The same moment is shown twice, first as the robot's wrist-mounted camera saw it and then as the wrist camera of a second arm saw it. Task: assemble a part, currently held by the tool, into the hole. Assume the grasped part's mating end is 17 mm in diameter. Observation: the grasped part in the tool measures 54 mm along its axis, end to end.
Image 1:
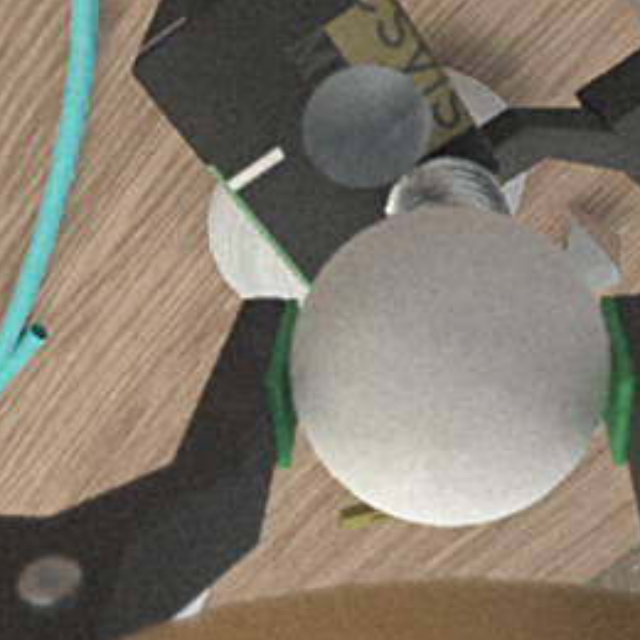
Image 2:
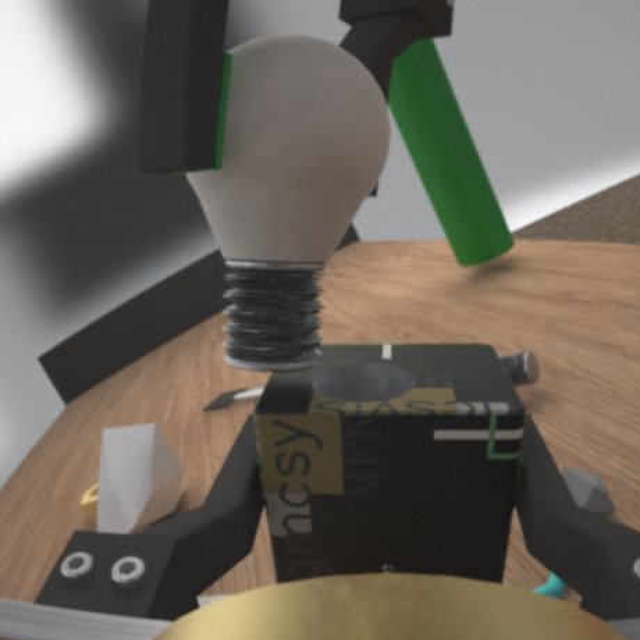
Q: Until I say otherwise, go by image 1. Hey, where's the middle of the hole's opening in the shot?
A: [366, 127]
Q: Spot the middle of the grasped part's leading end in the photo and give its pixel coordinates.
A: [448, 211]
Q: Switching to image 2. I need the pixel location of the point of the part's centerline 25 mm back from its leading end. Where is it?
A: [279, 209]
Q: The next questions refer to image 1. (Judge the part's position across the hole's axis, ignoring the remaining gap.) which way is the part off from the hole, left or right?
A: right
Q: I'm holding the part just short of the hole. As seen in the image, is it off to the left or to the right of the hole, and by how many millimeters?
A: To the right, 6.4 mm
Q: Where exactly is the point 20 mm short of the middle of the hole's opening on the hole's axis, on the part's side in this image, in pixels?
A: [384, 184]
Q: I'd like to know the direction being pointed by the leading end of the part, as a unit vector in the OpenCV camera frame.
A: [-0.01, -0.51, 0.86]
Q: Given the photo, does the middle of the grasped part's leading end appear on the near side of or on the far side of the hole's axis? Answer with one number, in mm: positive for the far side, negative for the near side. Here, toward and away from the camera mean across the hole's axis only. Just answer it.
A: +13.9
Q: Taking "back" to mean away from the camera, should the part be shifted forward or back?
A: forward
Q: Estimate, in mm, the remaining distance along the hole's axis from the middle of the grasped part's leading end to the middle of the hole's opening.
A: 4.7 mm
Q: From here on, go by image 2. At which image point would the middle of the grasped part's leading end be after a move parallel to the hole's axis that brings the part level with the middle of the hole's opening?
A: [274, 388]
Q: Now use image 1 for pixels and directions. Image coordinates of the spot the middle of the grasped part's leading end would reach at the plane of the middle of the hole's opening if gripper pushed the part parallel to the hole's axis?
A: [442, 197]
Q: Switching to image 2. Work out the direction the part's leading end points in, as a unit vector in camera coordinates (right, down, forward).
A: [-0.08, 0.95, 0.29]
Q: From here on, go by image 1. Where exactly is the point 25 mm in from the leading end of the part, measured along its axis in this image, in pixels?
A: [449, 305]
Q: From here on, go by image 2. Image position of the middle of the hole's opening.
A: [363, 381]
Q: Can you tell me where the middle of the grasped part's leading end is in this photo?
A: [272, 361]
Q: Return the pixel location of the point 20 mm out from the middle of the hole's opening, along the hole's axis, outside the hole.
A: [361, 265]
